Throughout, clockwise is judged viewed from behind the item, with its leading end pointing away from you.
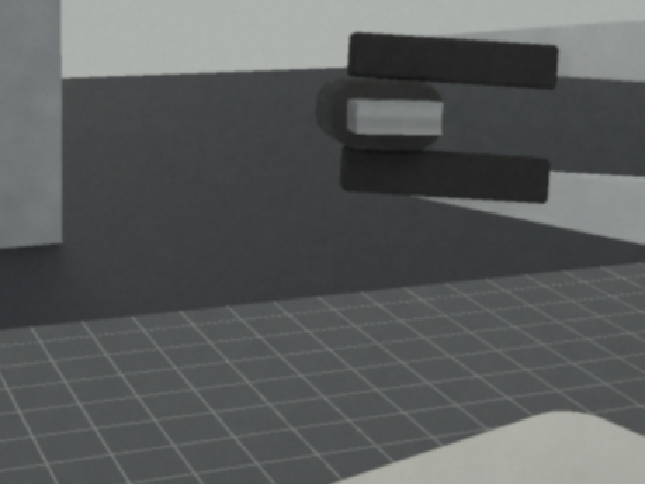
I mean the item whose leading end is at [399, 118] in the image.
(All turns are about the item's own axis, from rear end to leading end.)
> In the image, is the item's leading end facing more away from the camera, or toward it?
toward

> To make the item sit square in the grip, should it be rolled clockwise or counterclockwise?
counterclockwise
